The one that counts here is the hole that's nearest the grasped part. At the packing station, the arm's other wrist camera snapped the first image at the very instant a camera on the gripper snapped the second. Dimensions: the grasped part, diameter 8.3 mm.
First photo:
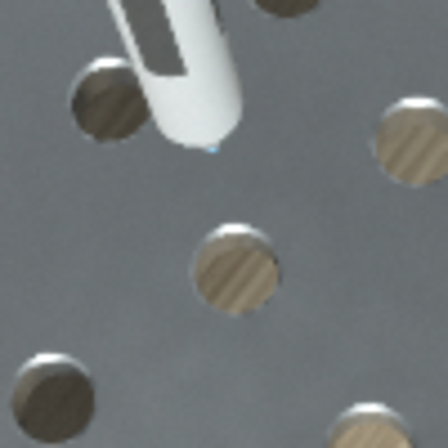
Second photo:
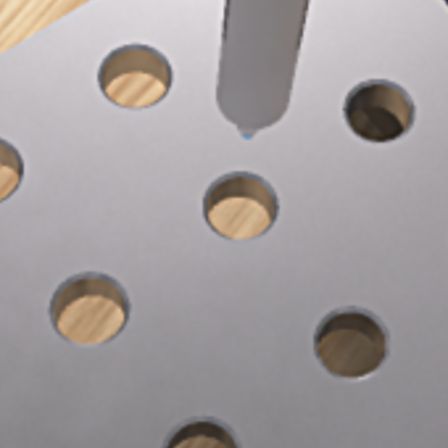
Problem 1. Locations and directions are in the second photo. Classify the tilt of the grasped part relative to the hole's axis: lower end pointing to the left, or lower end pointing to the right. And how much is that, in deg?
1° left

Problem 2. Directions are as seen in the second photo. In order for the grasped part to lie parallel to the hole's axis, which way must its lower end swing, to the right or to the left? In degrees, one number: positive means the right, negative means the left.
1

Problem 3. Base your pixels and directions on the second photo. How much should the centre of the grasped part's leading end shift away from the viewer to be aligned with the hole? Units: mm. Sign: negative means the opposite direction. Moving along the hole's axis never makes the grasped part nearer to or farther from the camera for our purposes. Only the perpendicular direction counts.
4

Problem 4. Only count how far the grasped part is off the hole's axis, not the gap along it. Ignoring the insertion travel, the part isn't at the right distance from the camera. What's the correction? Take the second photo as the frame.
Move it farther from the camera.

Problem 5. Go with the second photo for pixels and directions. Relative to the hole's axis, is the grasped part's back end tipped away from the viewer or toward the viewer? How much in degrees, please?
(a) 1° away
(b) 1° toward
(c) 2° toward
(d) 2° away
c

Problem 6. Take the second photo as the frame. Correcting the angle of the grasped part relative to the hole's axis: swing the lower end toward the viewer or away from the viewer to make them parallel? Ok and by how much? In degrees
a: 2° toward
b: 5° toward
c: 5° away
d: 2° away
a
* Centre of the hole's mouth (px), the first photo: [236, 270]
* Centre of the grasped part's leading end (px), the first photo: [212, 148]
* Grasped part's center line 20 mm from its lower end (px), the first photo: [186, 70]
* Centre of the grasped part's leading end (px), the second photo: [246, 136]
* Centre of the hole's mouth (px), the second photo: [240, 205]
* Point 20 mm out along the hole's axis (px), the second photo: [246, 144]
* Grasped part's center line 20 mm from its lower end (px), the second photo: [257, 65]
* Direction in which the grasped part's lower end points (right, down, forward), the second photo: [-0.16, 0.42, 0.89]
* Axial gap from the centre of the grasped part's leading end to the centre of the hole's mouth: 31 mm
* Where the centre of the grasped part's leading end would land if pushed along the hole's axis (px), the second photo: [237, 234]
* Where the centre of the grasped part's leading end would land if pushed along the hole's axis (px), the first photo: [241, 233]
